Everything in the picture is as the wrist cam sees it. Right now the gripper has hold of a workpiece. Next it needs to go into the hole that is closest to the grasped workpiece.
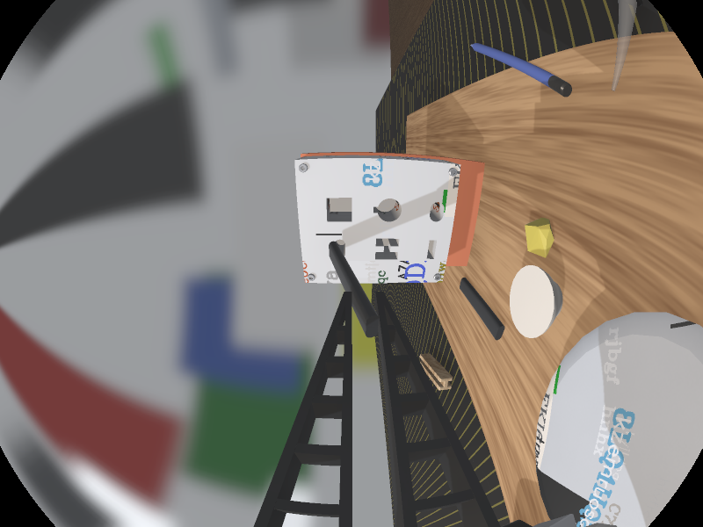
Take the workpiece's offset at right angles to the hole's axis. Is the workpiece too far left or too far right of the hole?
left
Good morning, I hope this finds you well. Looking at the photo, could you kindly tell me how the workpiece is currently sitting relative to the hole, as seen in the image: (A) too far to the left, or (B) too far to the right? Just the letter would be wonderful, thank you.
A
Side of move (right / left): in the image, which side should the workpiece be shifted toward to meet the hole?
Right
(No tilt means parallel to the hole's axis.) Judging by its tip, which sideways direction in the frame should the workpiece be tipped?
Right
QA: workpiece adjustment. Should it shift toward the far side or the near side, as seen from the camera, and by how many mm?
Far side, 3 mm
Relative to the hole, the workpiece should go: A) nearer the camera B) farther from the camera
B
